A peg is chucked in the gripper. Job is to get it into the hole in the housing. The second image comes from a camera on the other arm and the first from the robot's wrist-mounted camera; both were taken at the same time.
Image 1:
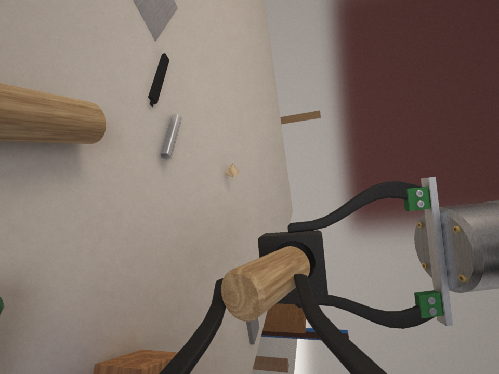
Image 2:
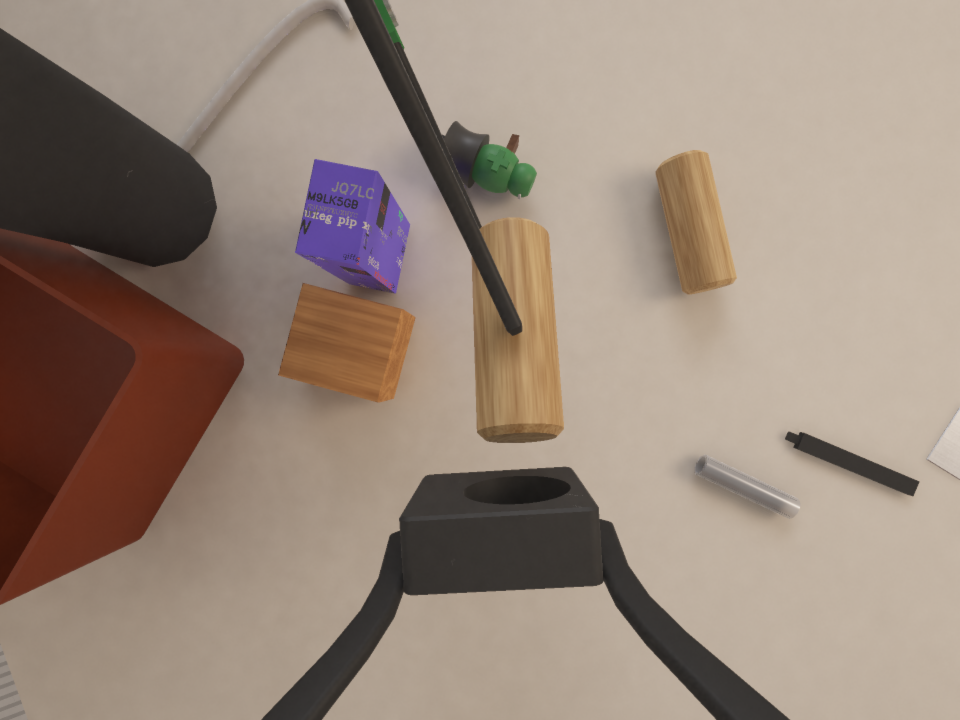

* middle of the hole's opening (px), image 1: (293, 262)
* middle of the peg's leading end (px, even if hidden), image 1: (293, 264)
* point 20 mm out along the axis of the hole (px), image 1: (290, 270)
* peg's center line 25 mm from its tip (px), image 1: (275, 274)
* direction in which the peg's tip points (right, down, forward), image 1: [0.53, 0.01, 0.85]
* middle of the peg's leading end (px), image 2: (520, 438)
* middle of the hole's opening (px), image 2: (516, 488)
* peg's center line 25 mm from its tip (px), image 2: (515, 349)
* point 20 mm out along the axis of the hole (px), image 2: (511, 415)
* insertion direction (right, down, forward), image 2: [0.06, 1.00, 0.02]
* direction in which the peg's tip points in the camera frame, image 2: [0.03, 0.96, -0.28]
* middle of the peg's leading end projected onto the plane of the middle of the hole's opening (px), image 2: (523, 489)
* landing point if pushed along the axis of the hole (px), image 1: (295, 259)
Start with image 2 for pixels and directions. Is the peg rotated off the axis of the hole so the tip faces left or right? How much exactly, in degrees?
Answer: left, 1 degree
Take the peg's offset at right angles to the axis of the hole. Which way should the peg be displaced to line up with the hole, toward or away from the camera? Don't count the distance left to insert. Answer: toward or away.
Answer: away
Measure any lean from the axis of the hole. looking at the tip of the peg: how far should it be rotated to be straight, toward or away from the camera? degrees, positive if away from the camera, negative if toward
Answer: +17°
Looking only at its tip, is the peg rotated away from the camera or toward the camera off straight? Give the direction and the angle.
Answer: Toward the camera, 17°
